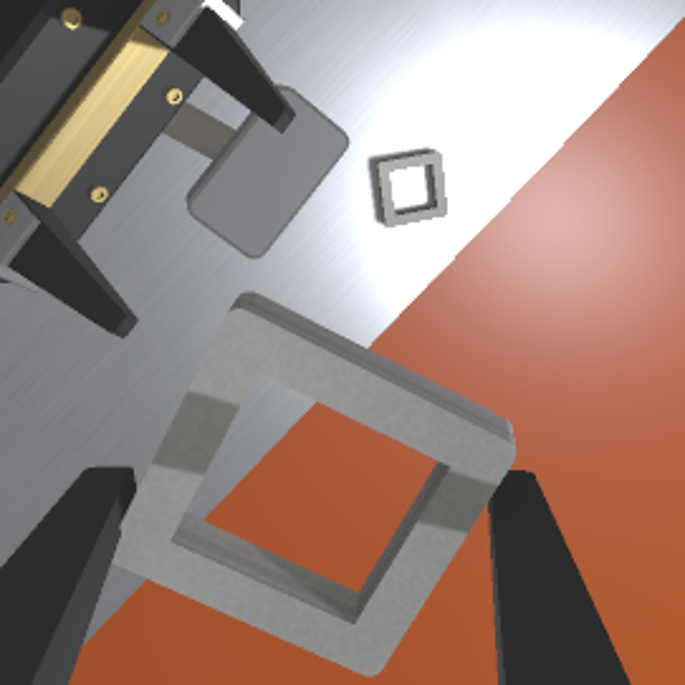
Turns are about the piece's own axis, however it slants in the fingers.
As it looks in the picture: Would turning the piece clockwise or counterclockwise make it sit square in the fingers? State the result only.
Counterclockwise
